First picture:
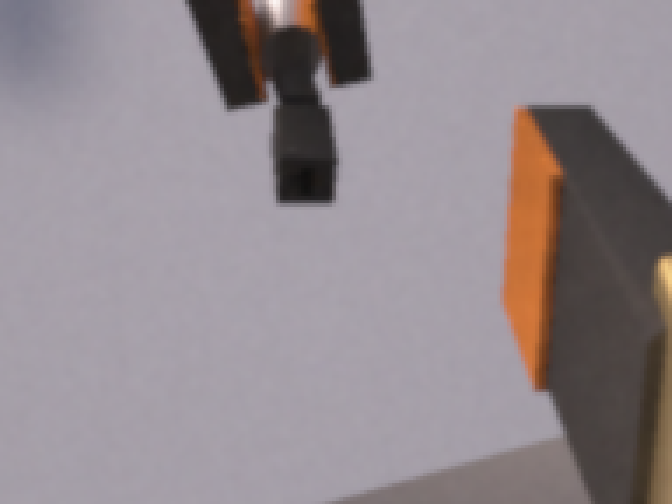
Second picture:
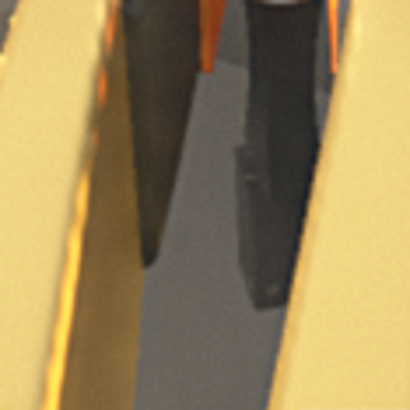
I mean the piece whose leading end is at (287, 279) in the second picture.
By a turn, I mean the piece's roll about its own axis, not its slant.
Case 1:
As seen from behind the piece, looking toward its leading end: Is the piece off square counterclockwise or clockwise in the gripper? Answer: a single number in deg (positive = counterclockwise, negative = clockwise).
+16
